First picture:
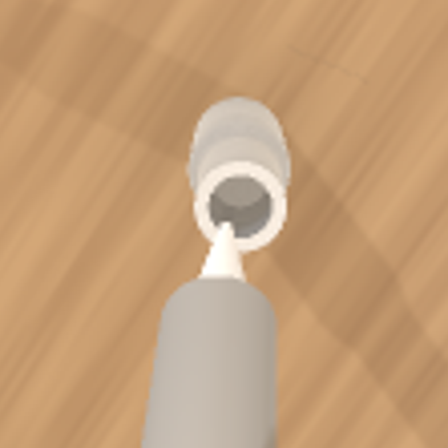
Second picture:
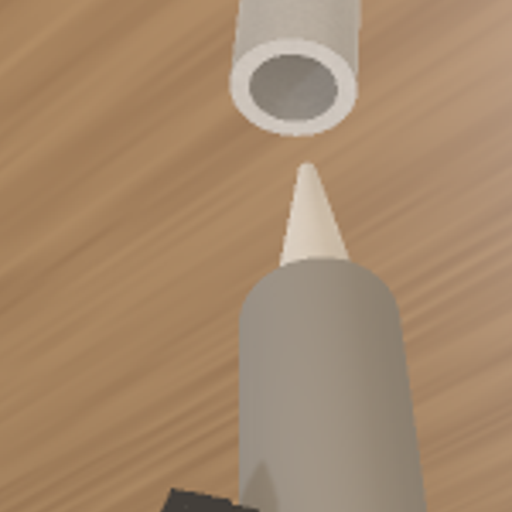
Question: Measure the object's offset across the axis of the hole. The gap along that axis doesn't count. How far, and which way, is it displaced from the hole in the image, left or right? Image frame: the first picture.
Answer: 2.2 mm left
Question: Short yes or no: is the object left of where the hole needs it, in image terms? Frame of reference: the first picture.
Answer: Yes
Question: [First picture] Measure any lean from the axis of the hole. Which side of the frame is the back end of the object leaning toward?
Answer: Left
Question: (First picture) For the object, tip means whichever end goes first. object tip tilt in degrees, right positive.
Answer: 2
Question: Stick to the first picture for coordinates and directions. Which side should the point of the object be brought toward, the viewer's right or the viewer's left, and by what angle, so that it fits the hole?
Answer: The viewer's left, 2°
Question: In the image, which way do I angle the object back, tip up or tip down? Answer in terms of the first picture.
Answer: Tip down
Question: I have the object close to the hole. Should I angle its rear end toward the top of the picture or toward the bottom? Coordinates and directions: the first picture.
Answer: Top
